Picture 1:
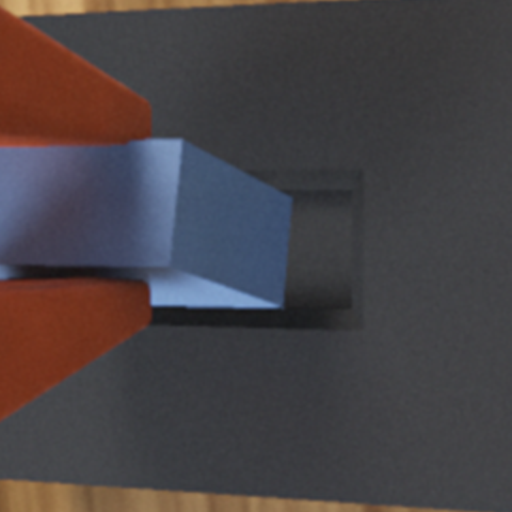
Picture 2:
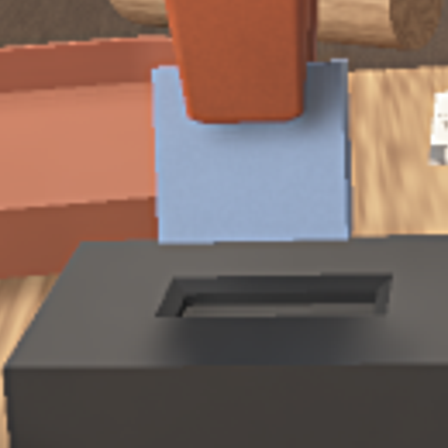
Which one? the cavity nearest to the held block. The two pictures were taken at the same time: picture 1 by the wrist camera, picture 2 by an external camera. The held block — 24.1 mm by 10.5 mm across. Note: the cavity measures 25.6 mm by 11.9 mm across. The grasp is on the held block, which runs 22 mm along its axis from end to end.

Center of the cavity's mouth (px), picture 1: (228, 249)
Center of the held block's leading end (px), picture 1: (173, 251)
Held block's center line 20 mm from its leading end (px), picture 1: (61, 208)
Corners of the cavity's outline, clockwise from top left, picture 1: (117, 190), (345, 189), (345, 310), (117, 305)
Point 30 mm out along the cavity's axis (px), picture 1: (65, 257)
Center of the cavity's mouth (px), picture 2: (275, 295)
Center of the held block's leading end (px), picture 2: (257, 237)
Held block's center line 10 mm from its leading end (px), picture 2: (254, 159)
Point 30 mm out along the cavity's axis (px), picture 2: (262, 70)
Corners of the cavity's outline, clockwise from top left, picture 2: (185, 281), (377, 278), (371, 309), (171, 312)
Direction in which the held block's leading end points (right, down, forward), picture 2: [0.04, 1.00, 0.02]
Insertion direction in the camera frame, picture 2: [0.07, 0.97, 0.22]
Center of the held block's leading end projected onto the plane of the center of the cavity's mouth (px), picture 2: (261, 295)
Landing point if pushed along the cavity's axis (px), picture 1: (211, 249)
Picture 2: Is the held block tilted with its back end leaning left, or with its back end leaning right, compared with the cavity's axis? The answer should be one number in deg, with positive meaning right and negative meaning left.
1
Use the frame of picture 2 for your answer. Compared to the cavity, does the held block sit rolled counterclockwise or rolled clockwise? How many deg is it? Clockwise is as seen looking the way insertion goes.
0 degrees
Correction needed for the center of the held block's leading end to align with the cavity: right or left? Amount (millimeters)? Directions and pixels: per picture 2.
Right, 1.9 mm
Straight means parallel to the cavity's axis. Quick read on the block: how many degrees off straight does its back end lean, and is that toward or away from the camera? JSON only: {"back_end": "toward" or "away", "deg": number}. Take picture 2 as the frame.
{"back_end": "away", "deg": 12}
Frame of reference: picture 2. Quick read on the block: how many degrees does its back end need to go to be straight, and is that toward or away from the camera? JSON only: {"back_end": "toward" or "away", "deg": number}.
{"back_end": "toward", "deg": 12}
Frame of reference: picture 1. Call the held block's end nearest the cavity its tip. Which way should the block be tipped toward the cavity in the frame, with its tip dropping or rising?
rising
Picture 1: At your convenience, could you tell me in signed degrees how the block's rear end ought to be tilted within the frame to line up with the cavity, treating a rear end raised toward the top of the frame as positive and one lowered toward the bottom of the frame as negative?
-12°
